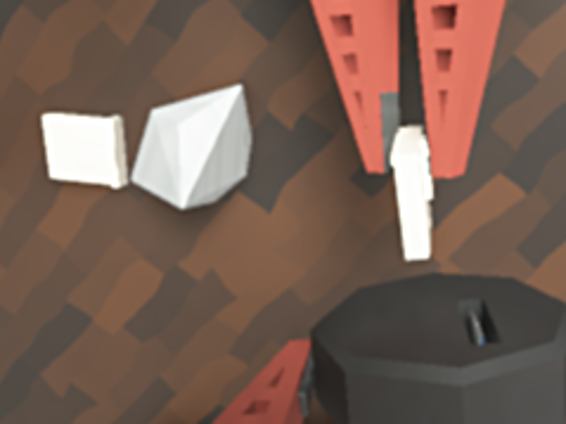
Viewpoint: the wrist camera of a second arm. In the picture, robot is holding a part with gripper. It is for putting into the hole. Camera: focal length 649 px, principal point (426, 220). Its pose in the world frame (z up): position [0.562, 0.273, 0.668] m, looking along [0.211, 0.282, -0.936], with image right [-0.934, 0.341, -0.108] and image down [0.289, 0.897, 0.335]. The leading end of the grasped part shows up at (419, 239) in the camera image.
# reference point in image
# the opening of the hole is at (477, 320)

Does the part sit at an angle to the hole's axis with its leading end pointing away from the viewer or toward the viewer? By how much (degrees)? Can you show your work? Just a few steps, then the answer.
If it were straight, the part would be seen about 74° from end-on
It's seen about 66° from end-on
Its back end leans 74 - 66 = 8° toward the viewer, so its leading end points away from the viewer
Answer: away, 8°

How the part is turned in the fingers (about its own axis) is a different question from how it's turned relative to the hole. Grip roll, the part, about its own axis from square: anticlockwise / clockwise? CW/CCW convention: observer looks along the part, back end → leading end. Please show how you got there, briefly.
Across its leading end, its midline runs from (408, 240) to (430, 238)
Square in the fingers, that would run from (409, 237) to (428, 241)
So it's rolled about 31° anticlockwise
Answer: anticlockwise

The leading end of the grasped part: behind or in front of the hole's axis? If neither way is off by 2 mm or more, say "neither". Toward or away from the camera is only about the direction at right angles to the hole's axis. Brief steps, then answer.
Leading end at (419, 239), hole at (477, 320)
Gap along the axis ≈ 7.6 mm
Pushed straight in, it lands at (420, 271)
Its miss has a component of 49.9 px away from the viewer
Scale that way ≈ 1.69 px/mm
Offset = 49.9 / 1.69 = 29.5 mm
Answer: behind

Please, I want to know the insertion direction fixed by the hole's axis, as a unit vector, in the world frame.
[0.29, 0.95, 0.10]

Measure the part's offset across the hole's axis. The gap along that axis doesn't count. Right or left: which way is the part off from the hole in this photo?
It's off to the left.

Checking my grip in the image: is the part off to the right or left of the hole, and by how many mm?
Left, 11.3 mm

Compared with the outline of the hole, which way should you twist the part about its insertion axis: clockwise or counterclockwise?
Twist it counterclockwise.

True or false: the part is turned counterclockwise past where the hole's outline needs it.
False

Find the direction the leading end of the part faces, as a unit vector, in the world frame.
[0.26, 0.97, -0.06]

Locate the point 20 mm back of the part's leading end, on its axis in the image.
(409, 154)

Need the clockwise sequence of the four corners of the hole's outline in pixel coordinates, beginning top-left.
(456, 300), (482, 299), (502, 342), (471, 344)

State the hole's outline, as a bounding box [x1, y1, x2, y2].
[456, 299, 502, 344]

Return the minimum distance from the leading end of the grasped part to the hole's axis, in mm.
31.5 mm
